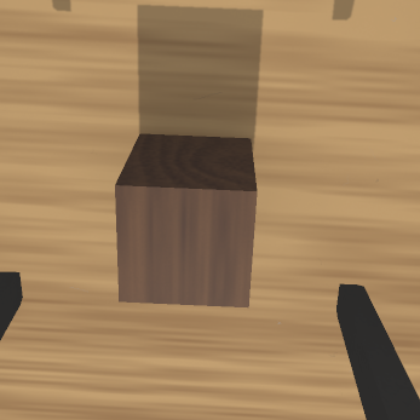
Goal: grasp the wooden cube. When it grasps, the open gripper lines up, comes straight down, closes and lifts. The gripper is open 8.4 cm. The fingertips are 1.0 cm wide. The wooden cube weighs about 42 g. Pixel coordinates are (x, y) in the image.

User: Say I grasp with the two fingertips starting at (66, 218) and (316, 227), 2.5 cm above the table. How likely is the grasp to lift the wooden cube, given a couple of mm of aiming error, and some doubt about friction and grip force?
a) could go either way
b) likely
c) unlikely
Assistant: b
